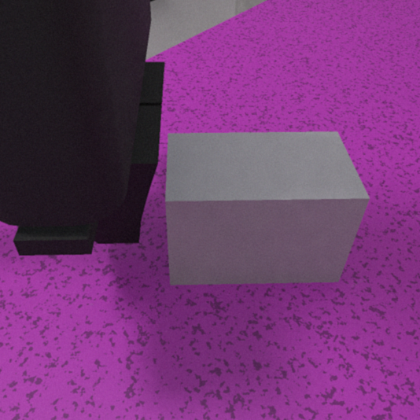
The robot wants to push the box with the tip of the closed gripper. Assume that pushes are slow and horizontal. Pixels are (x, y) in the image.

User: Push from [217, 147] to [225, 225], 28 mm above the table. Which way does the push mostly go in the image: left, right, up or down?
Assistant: down

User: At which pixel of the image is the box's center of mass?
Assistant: [253, 208]

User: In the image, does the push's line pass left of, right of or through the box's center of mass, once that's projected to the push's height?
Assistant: Left of it

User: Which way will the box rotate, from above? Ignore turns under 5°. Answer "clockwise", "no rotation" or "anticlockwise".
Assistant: anticlockwise
